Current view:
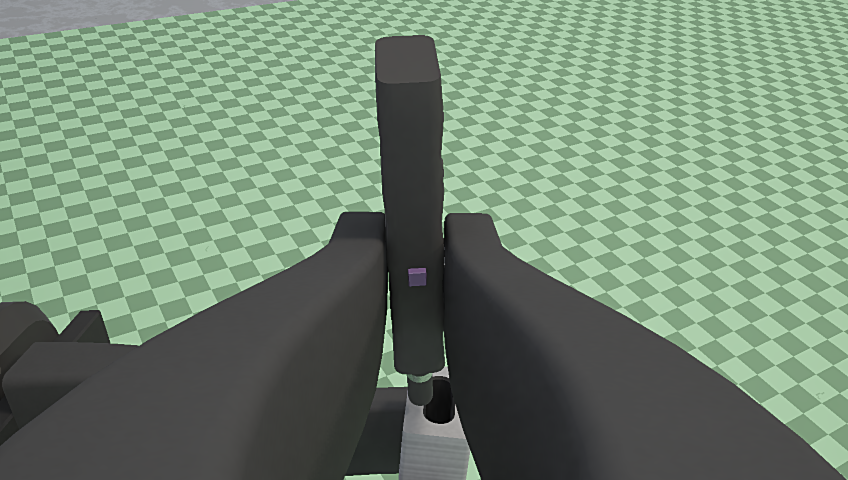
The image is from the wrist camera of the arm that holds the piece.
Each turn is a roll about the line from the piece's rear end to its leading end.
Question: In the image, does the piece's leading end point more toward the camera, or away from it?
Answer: away
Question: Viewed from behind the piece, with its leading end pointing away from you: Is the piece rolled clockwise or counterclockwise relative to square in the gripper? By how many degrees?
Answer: counterclockwise, 4°
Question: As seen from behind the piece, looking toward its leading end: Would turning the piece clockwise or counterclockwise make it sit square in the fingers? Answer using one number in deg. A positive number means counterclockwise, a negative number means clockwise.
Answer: -4
